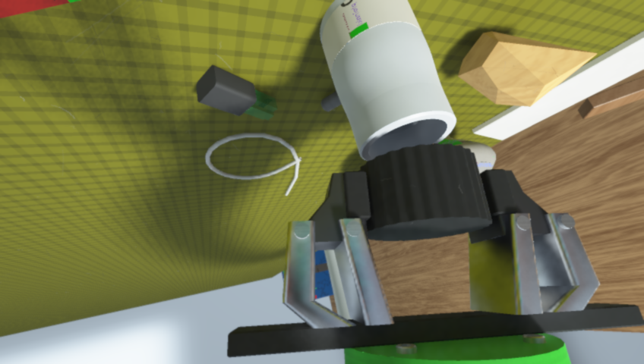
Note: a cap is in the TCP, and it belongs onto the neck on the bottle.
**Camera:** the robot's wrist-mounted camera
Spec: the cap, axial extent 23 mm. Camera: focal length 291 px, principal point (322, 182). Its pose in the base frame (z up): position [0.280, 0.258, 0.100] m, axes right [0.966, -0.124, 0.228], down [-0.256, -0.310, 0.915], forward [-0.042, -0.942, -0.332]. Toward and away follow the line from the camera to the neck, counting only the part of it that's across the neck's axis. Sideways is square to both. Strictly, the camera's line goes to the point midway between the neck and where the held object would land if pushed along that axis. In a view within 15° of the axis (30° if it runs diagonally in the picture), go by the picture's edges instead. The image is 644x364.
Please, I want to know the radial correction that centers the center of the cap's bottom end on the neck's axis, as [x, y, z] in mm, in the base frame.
[0.4, 3.6, 0.0]
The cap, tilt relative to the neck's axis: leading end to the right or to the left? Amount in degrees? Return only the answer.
9° right
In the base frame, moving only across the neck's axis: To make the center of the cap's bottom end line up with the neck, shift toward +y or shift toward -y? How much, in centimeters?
0.4 cm +y
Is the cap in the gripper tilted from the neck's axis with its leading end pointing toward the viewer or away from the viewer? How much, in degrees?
4° away
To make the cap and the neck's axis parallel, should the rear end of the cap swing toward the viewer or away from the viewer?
Away
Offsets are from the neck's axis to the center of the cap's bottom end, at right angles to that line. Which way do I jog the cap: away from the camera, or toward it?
toward
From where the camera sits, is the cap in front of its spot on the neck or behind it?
behind
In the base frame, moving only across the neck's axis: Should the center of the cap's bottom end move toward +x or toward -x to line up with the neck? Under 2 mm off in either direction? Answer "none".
none
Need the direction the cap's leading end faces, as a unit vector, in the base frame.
[0.18, -0.03, -0.98]
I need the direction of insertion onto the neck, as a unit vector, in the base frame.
[0.00, 0.00, -1.00]
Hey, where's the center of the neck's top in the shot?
(406, 141)
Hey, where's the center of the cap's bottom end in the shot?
(413, 169)
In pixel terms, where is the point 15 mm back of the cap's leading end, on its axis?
(419, 209)
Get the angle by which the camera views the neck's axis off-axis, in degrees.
68
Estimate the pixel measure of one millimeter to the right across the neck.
2.9
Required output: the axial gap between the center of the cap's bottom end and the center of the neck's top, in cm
1.0
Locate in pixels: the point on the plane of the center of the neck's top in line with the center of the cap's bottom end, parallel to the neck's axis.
(404, 146)
